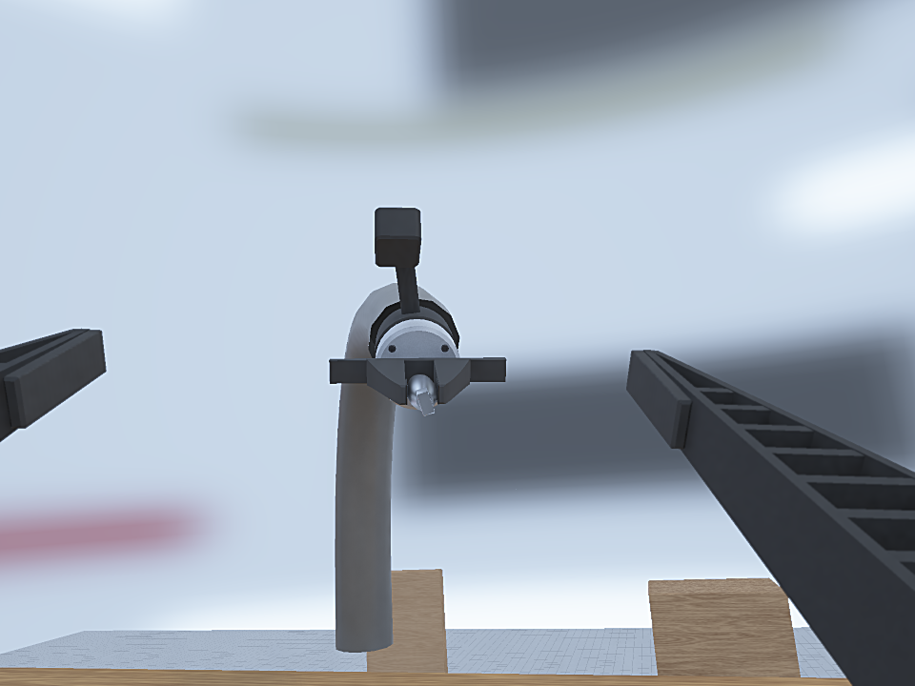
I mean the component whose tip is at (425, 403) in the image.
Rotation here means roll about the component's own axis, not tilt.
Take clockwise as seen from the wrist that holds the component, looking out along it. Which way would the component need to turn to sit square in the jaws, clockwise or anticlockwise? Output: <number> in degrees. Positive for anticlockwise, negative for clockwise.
18
